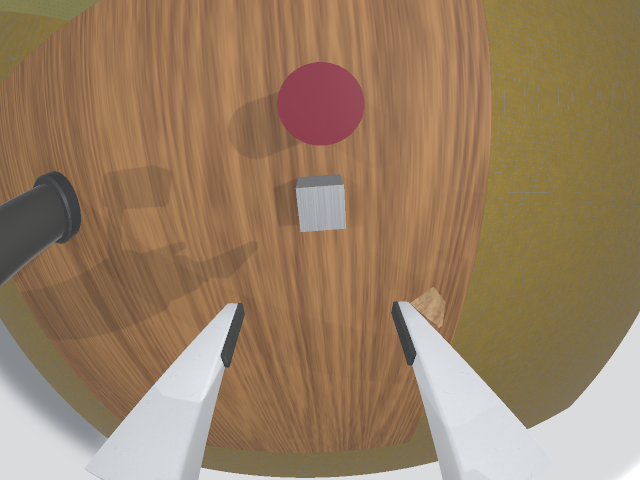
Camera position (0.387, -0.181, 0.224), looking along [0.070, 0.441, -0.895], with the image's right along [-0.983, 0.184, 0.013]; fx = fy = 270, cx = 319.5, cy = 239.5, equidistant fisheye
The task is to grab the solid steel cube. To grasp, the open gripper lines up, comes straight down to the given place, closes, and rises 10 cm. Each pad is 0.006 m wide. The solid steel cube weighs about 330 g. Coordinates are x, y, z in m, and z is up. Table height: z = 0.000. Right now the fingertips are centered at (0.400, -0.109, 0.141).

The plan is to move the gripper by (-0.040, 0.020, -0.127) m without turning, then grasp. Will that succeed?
No

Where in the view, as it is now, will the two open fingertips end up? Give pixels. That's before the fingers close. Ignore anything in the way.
(331, 218) and (401, 218)
